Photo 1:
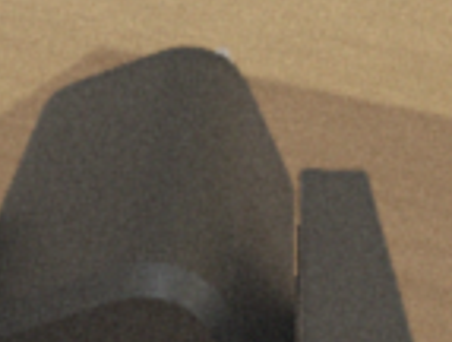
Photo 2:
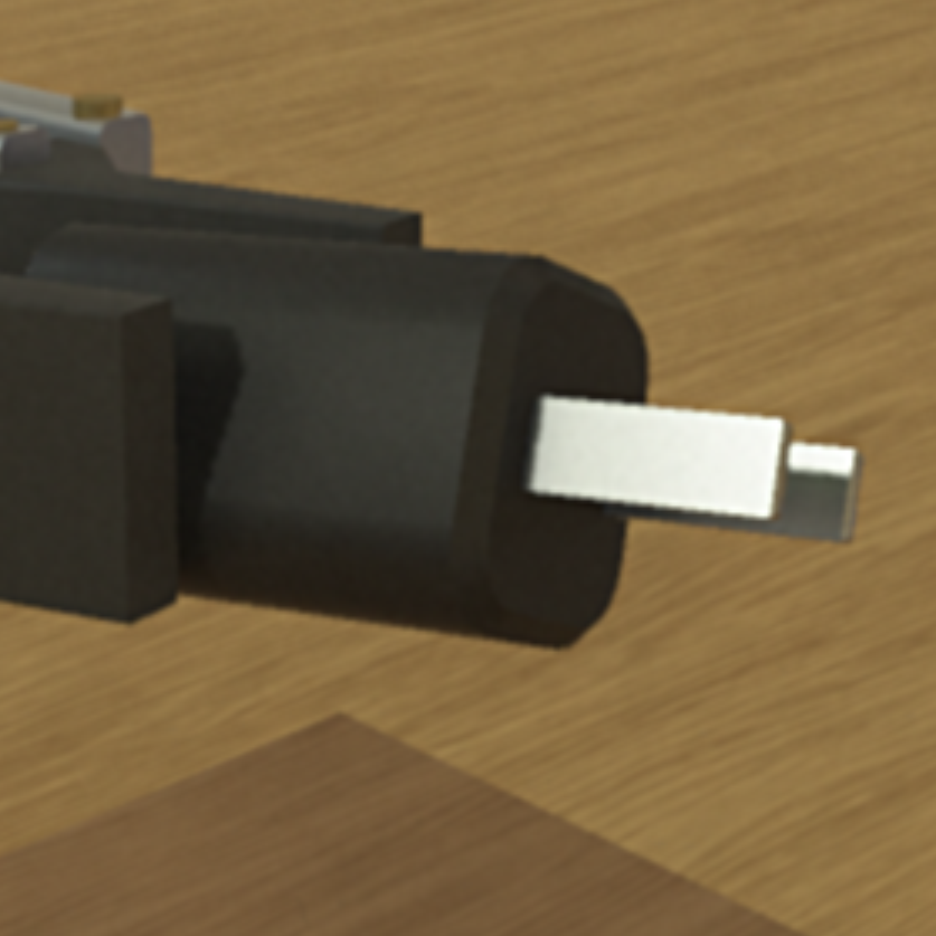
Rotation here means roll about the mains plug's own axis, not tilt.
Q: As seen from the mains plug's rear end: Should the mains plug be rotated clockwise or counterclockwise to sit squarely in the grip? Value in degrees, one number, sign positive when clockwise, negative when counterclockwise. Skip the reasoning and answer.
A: 22.6
